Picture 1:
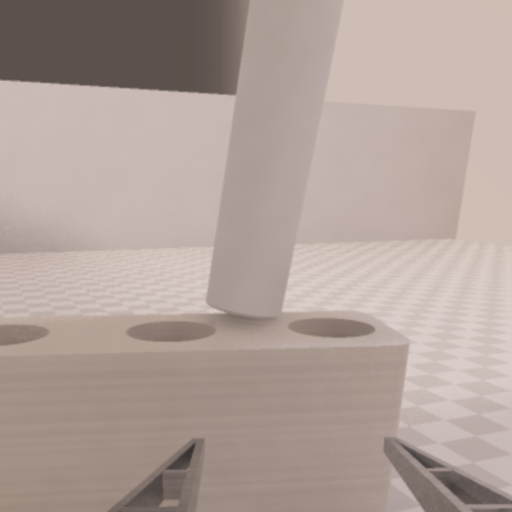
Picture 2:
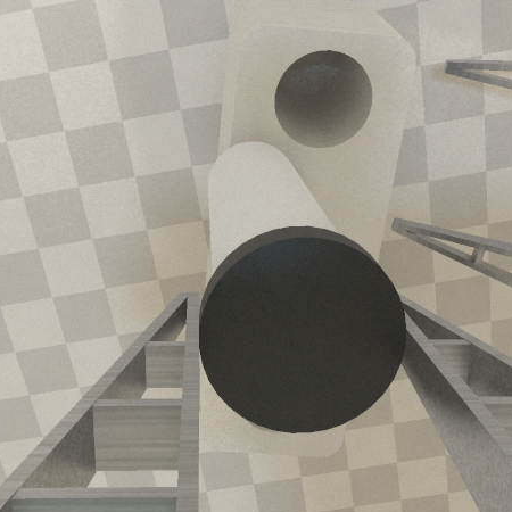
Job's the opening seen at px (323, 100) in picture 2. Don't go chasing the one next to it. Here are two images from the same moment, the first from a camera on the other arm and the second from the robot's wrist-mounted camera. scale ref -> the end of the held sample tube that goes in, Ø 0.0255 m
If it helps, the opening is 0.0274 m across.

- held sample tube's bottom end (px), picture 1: (243, 310)
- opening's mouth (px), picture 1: (331, 327)
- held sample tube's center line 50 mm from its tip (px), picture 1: (272, 142)
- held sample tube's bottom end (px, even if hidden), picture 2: (251, 185)
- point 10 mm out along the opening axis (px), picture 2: (328, 110)
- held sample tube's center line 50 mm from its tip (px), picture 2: (263, 221)
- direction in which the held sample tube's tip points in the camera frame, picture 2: [-0.01, -0.32, 0.95]
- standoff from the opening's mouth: 2 mm
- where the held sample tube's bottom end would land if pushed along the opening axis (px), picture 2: (251, 183)
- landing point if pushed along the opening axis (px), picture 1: (243, 317)

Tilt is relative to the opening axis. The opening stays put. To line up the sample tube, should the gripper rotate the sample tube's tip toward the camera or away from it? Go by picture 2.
Rotate the tip 10° toward the camera.

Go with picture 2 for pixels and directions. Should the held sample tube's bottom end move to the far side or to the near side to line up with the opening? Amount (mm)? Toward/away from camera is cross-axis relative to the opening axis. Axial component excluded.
near side, 16 mm

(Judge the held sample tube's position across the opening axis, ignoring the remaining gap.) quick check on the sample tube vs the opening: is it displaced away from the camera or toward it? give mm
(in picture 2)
away from the camera, 16 mm

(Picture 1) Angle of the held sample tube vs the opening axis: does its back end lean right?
yes

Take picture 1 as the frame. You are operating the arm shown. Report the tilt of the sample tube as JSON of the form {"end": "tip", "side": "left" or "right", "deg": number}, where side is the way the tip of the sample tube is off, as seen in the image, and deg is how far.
{"end": "tip", "side": "left", "deg": 9}
